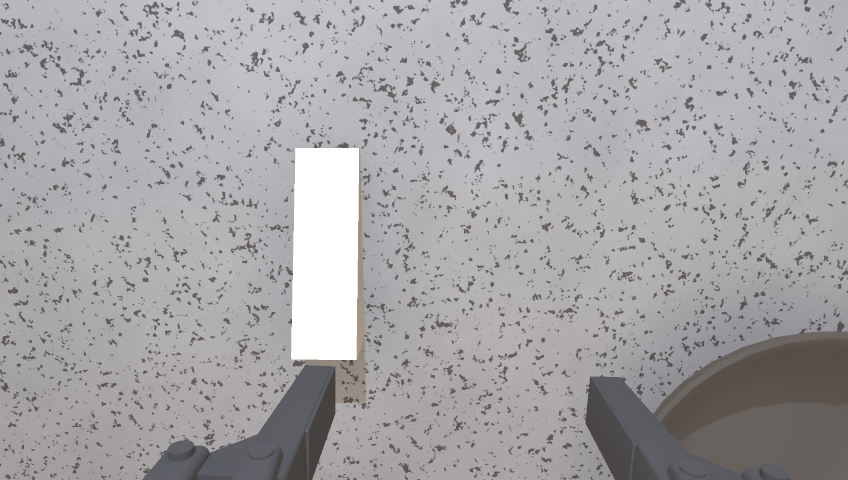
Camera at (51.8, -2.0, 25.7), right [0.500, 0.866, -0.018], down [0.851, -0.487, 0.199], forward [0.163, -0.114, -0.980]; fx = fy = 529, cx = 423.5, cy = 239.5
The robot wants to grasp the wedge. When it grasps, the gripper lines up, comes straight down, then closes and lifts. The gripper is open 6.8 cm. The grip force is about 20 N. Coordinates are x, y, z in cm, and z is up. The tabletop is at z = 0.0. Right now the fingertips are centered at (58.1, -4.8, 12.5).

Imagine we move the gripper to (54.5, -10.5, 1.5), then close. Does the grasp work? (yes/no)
yes
